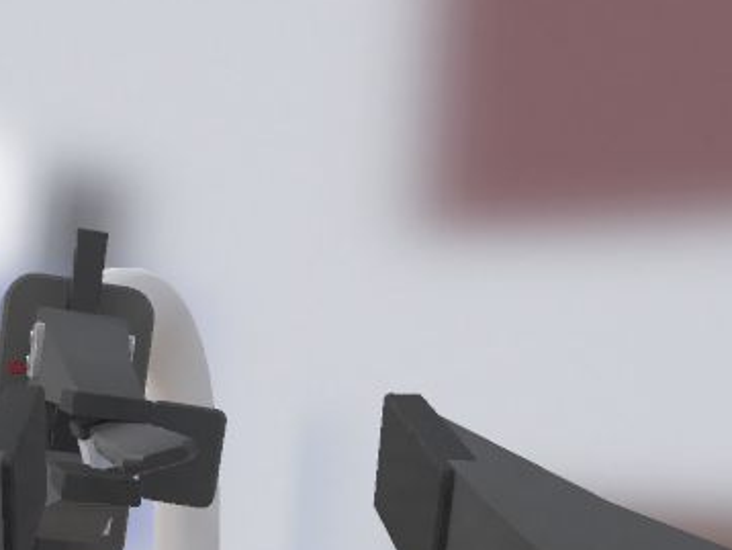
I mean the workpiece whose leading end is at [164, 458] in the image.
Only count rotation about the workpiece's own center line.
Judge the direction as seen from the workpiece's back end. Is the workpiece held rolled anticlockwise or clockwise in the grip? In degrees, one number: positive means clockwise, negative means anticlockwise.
23
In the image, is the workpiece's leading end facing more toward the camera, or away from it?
toward
